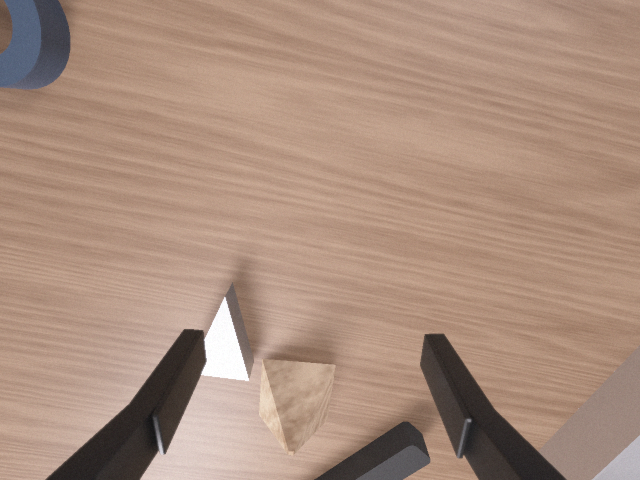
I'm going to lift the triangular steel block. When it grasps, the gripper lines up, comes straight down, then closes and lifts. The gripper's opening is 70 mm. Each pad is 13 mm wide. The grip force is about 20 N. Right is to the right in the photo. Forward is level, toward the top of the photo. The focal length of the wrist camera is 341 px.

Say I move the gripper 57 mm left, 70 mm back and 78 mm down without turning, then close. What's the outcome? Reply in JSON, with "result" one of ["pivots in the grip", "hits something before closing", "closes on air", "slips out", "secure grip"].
{"result": "closes on air"}

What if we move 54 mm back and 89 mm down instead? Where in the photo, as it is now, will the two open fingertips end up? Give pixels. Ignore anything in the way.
[260, 326] and [372, 328]

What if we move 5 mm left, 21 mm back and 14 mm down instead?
[210, 368] and [392, 371]
